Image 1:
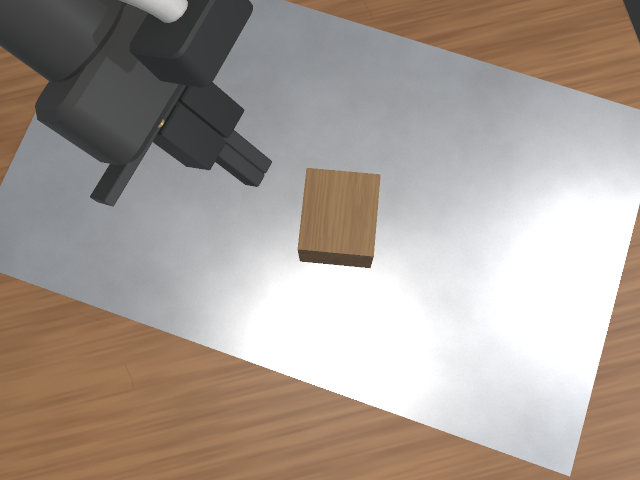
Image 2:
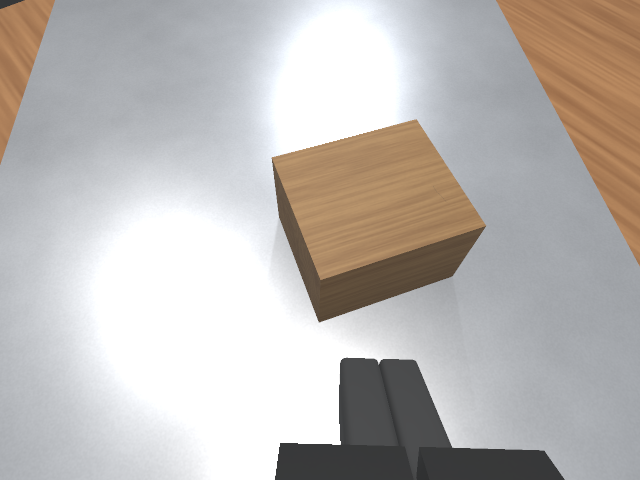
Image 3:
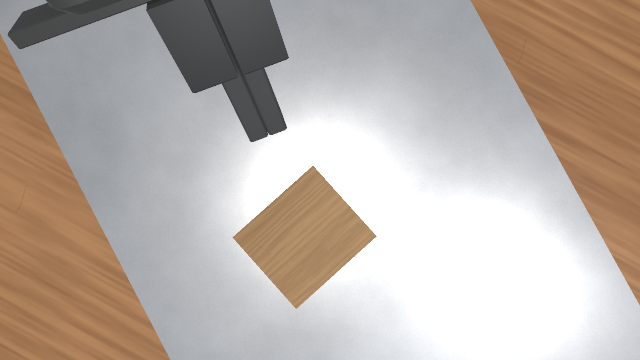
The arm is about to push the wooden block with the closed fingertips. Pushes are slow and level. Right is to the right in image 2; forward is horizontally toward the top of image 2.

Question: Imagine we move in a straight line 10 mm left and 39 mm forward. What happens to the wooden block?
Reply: It slides, and turns clockwise by about 25° (seen from above).
